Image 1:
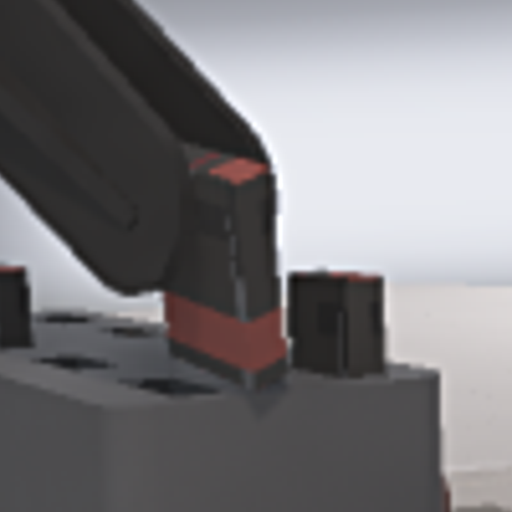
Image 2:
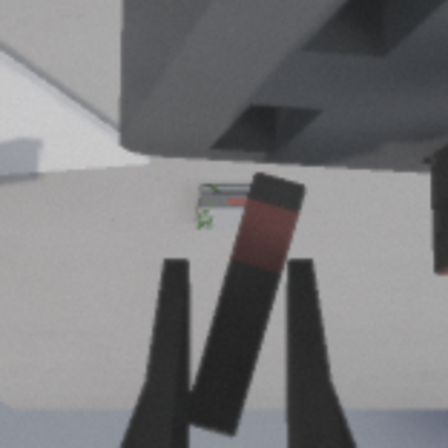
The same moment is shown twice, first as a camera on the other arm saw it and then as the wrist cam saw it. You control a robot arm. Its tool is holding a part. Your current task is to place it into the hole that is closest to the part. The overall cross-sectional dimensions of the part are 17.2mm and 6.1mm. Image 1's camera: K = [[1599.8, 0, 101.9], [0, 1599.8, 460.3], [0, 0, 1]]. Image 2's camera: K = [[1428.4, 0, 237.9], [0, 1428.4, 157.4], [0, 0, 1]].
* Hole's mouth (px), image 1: (171, 387)
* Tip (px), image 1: (227, 366)
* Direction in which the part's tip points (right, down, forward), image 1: [0.13, 0.85, 0.50]
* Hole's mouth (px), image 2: (264, 130)
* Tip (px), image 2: (281, 178)
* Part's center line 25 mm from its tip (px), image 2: (222, 383)
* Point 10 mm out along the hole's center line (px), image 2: (264, 218)
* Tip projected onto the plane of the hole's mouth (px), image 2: (281, 151)
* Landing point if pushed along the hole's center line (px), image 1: (228, 390)
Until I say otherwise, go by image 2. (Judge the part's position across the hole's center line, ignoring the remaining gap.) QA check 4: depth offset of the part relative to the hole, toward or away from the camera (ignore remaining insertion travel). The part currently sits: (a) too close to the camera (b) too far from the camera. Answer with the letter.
b
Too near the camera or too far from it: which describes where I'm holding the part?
Too far from it.
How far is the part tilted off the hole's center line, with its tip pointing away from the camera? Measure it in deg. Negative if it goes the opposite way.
-13
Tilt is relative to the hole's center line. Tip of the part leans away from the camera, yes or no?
No
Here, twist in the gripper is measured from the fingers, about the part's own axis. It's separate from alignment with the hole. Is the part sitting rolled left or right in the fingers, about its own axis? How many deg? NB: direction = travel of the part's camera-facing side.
Left, 2 degrees
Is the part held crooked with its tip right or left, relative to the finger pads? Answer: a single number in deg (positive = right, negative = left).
16
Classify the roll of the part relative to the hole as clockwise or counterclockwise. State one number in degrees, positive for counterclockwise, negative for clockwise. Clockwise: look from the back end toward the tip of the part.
14
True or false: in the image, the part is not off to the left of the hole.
True
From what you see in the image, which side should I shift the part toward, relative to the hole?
The left
